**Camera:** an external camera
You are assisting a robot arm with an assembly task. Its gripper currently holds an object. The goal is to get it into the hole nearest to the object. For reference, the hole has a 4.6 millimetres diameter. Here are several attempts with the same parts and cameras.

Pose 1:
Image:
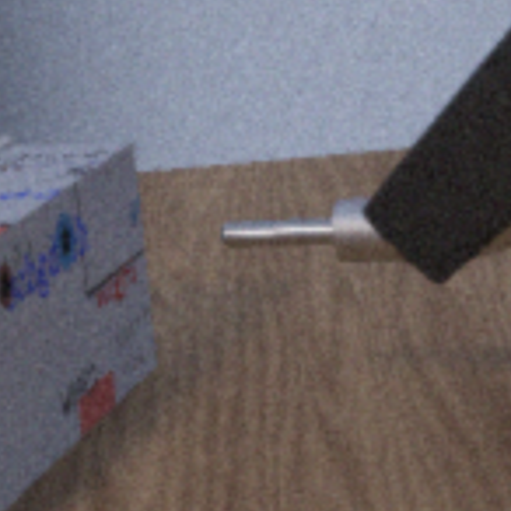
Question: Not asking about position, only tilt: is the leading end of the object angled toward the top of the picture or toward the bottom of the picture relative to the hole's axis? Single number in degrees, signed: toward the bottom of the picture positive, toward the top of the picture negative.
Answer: 0.0
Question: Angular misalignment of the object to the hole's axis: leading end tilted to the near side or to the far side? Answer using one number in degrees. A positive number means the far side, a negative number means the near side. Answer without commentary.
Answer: 0.0
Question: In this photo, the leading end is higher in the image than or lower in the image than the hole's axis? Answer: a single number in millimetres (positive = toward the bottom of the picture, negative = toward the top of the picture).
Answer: 0
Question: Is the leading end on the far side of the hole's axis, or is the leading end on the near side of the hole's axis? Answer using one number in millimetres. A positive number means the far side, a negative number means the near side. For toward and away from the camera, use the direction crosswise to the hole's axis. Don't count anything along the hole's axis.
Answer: 0
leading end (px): (223, 235)
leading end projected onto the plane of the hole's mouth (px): (65, 240)
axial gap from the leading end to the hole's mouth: 25 mm

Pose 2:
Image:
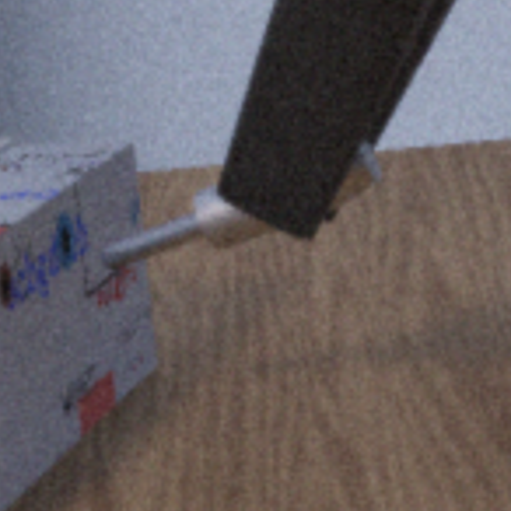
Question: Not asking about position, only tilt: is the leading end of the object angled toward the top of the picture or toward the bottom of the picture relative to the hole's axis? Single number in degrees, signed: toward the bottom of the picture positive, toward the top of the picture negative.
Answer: 17.0
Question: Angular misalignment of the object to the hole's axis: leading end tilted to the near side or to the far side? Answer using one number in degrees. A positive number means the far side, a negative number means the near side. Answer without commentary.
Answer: 4.7
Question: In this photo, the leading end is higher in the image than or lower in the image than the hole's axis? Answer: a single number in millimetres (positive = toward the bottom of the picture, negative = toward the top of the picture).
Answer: 3
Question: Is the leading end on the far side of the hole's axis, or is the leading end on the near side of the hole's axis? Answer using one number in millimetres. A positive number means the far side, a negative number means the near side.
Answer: -1
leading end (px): (105, 259)
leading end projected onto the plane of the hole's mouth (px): (64, 260)
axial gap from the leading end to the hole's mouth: 7 mm

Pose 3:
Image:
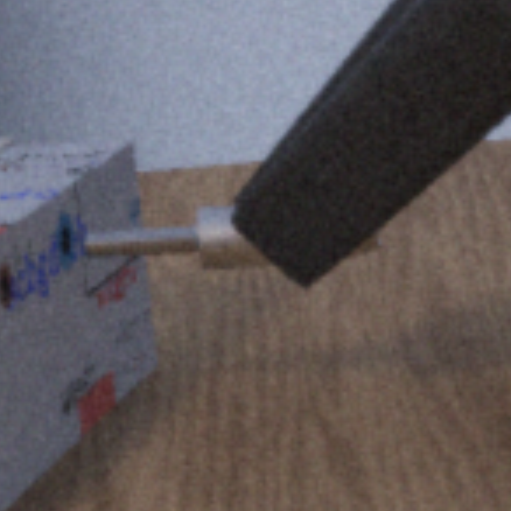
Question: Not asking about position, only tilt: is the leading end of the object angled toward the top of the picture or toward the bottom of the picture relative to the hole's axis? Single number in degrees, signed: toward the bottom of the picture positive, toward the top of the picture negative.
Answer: 1.4
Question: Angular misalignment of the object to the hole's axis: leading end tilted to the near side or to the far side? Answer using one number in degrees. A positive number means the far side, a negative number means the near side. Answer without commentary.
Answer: -11.7
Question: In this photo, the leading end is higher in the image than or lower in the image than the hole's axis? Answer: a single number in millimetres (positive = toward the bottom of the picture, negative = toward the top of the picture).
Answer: 1
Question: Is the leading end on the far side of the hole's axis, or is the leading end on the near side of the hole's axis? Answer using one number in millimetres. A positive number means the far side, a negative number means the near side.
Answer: -2
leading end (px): (83, 246)
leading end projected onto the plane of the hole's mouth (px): (61, 246)
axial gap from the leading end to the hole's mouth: 3 mm

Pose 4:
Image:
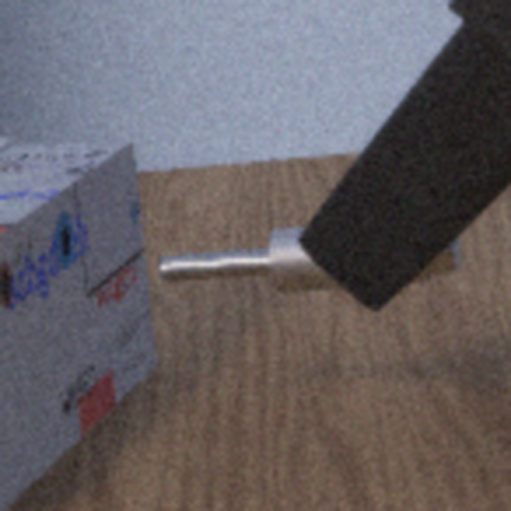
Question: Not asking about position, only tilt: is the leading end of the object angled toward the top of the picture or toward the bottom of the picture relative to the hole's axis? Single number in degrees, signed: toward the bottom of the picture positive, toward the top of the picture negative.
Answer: 2.0
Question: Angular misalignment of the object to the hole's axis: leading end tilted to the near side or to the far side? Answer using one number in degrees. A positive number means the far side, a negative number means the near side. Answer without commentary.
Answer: -2.0
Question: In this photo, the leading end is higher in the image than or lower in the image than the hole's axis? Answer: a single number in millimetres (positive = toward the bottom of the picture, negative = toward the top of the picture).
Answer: 5
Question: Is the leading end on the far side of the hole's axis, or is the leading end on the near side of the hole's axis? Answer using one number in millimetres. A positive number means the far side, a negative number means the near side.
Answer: -1
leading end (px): (161, 269)
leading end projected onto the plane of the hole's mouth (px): (63, 272)
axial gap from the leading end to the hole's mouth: 16 mm

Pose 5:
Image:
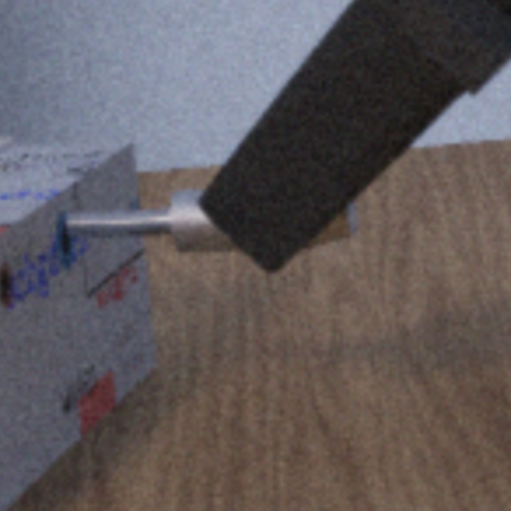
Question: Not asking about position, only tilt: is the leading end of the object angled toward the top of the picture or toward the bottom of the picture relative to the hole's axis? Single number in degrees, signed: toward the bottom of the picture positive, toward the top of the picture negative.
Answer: 0.0
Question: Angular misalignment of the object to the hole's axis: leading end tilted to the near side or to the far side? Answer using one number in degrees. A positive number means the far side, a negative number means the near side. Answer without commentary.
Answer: 0.0
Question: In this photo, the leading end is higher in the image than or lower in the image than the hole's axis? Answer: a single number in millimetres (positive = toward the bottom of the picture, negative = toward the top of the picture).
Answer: -2
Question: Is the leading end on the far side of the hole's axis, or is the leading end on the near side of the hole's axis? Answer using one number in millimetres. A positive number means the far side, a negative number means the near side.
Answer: 0
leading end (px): (66, 225)
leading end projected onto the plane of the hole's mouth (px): (65, 225)
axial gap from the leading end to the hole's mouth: 0 mm

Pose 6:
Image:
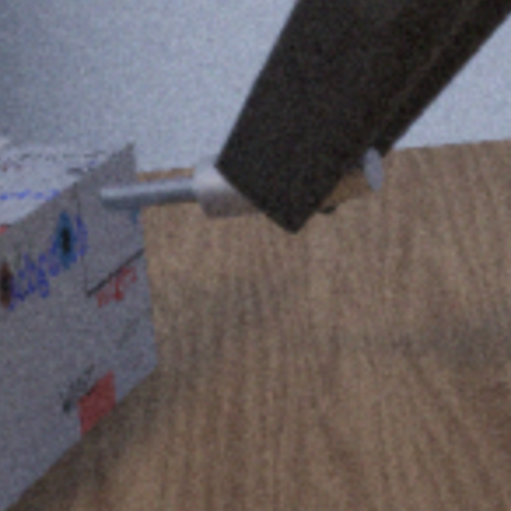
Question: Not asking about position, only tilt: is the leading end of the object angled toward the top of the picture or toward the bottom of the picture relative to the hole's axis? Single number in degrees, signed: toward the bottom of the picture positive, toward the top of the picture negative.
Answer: 3.4
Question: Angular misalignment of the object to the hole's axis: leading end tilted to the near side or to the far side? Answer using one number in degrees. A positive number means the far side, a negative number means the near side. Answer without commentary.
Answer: 11.2
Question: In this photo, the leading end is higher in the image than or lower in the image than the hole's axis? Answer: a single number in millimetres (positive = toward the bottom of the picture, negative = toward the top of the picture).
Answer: -6
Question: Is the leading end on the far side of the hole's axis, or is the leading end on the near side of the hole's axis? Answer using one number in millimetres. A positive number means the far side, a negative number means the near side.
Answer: -1
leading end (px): (104, 199)
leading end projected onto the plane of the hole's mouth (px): (61, 200)
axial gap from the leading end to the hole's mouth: 7 mm

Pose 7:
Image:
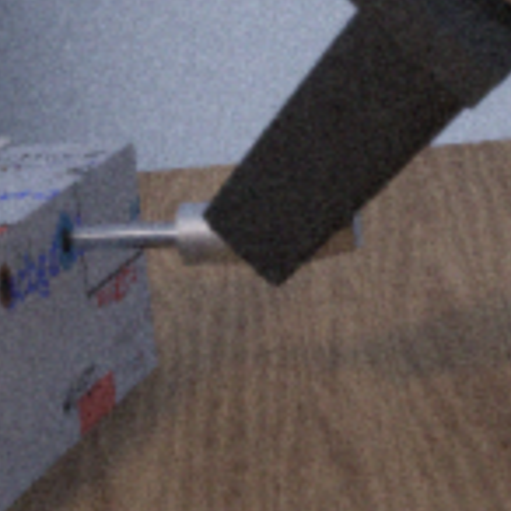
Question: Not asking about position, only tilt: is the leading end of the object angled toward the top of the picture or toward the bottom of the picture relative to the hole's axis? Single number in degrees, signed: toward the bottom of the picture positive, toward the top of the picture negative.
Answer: 0.0
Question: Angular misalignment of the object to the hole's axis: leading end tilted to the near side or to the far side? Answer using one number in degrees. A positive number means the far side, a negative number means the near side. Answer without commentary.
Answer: 0.0
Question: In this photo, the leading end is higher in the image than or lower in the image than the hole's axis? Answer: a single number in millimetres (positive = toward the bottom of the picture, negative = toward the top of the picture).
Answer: 0
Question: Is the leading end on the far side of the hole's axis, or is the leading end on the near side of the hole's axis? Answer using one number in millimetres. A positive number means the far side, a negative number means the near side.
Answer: 2
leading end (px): (72, 238)
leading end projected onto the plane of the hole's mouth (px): (70, 238)
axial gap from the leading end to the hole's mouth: 0 mm

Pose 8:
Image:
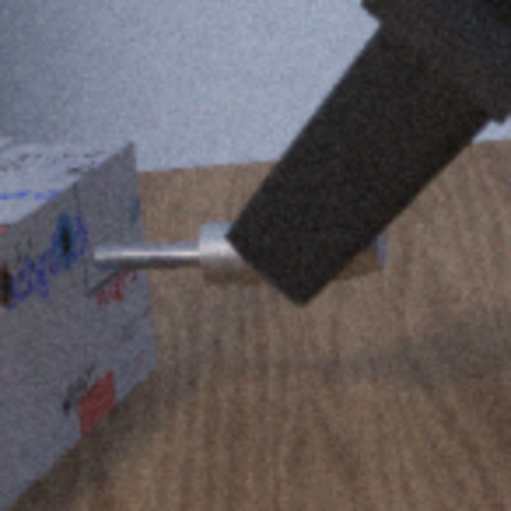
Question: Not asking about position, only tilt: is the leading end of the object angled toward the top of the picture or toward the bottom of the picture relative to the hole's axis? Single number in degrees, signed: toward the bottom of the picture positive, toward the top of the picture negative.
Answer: 0.0
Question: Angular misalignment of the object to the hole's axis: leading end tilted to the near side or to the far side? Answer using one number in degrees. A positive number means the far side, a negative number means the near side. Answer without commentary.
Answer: 0.0
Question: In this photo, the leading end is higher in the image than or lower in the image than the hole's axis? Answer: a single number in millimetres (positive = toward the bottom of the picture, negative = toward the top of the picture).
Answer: 3
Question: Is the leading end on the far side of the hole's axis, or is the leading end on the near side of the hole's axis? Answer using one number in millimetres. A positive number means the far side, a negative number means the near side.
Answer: 2
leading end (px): (94, 258)
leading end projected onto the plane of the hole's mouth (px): (69, 259)
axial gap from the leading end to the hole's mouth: 4 mm
